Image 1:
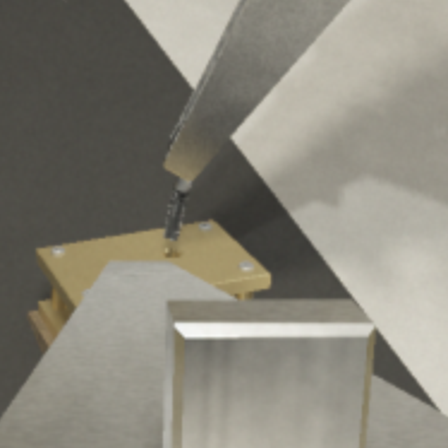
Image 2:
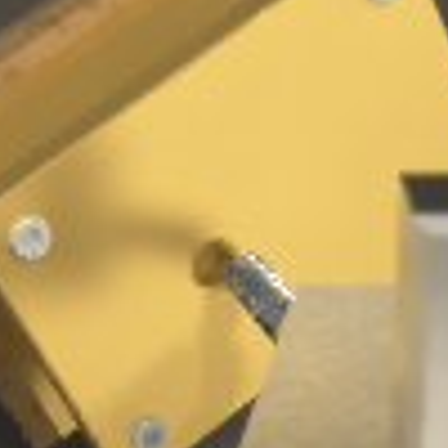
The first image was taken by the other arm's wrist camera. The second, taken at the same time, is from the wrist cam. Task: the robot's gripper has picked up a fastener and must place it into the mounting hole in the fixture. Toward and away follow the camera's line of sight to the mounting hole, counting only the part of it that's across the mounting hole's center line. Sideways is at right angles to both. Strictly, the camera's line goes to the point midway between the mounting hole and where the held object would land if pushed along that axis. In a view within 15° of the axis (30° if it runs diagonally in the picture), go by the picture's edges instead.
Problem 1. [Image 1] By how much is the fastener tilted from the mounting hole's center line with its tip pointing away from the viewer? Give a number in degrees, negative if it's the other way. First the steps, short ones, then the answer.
If it were straight, the fastener would be seen about 64° from end-on
It's seen about 70° from end-on
Its back end leans 70 - 64 = 6° away from the viewer, so its tip points toward the viewer
Final answer: -6
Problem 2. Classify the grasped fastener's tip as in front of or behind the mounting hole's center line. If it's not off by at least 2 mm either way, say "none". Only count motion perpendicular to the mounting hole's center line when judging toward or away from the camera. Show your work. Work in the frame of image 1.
Image 1: tip at x=170, y=238, mounting hole at x=172, y=253
Image 2: tip at x=244, y=272, mounting hole at x=215, y=266
Let g be the gap along the axis, d the offset away from image 1's camera, and s the offset to the right in image 1
s ≈ -0.7 mm
In image 1 it looks 4.6 mm out along the axis: 0.89 g + 0.45 d = 4.6
In image 2 it looks -1.1 mm across the axis (down is positive): 0.77 d + 0.64 s = -1.1
Solving: g = 5.6 mm, d = -0.8 mm
Final answer: none
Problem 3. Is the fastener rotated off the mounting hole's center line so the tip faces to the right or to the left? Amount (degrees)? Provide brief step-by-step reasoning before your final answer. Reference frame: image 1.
Tip at x=170, y=238
10 mm back along its center line: x=177, y=207
If it were straight, that would be at x=171, y=208
The difference has a component of 5.7 px to the right
At about 3.33 px/mm, that's 5.7 / 3.33 = 1.7 mm
Its back end leans asin(1.7 / 10) = 10° that way, so its tip points to the left
Final answer: left, 10 degrees
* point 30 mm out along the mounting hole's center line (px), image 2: x=358, y=351
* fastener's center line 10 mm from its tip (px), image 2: x=276, y=310
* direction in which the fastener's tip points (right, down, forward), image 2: [-0.34, -0.41, 0.85]
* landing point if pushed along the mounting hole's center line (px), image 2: x=221, y=258
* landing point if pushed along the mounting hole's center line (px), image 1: x=169, y=254
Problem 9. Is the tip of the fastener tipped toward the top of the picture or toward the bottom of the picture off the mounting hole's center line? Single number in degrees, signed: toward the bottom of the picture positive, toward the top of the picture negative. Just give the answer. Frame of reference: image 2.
-10
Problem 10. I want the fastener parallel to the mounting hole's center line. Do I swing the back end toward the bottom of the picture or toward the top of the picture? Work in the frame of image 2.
up
